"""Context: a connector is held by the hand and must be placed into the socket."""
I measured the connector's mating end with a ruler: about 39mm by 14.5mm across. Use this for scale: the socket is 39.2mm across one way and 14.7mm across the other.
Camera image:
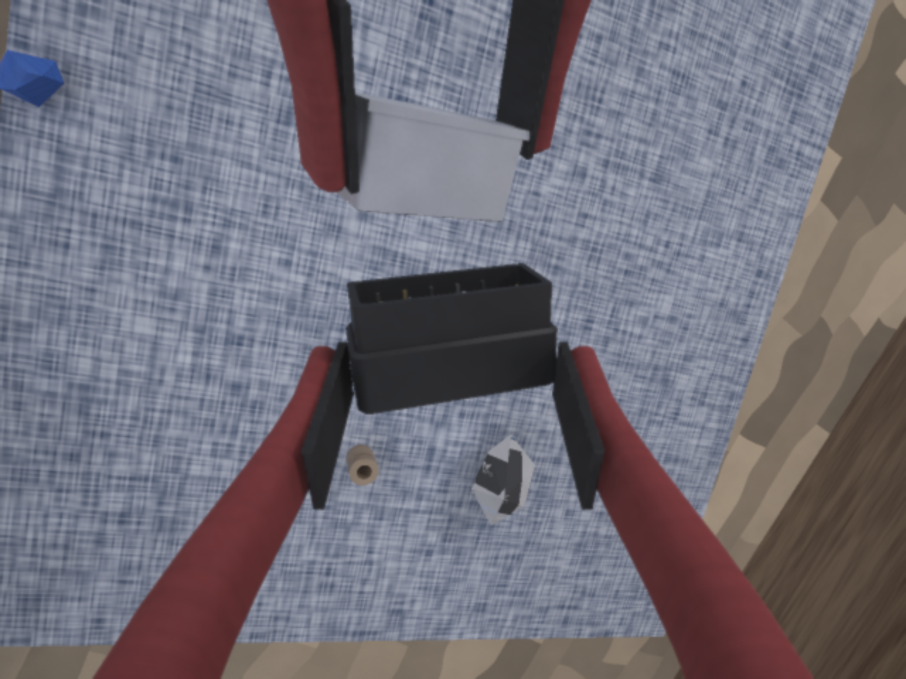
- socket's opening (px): [447, 282]
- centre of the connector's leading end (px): [422, 208]
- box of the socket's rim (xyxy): [354, 265, 544, 304]
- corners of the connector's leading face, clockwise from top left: [334, 192], [473, 205], [504, 222], [357, 211]
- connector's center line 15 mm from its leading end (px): [435, 143]
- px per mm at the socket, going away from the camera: 1.4
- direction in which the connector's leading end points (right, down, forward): [-0.21, 0.88, 0.43]
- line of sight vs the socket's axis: 72.7°
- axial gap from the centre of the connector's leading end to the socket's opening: 13 mm
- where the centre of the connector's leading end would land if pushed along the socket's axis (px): [426, 262]
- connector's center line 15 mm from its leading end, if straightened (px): [418, 141]

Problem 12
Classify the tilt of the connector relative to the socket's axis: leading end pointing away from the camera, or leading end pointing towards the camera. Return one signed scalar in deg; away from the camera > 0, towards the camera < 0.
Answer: +3.1

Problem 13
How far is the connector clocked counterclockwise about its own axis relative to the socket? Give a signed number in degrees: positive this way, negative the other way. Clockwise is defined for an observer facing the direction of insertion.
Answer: +16.6

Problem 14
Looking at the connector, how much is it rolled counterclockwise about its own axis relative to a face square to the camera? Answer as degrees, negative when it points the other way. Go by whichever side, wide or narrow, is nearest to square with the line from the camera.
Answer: +30.2

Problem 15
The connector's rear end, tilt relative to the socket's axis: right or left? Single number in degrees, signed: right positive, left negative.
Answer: +14.3

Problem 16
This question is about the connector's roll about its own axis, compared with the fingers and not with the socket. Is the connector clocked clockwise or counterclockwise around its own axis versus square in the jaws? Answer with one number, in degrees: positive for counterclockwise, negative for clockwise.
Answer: +0.5

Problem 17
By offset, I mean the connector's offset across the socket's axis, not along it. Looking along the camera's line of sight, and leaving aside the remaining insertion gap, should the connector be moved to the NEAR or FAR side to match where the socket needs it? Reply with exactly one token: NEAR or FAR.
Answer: NEAR
